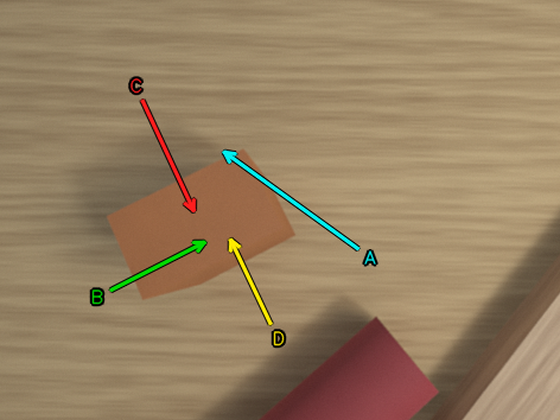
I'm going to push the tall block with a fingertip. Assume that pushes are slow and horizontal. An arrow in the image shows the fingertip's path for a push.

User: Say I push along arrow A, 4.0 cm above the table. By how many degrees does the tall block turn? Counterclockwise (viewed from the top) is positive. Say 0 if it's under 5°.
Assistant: 61
